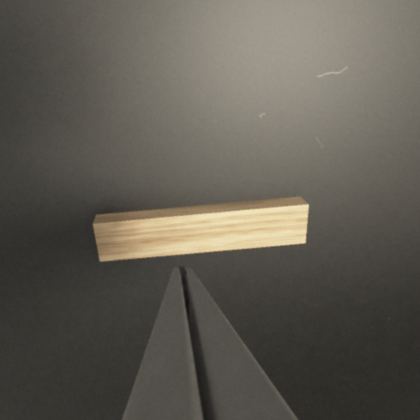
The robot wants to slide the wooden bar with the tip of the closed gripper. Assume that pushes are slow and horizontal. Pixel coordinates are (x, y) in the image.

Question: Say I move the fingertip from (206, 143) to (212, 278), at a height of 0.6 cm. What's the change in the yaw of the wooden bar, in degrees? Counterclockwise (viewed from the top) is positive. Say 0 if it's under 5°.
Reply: -44
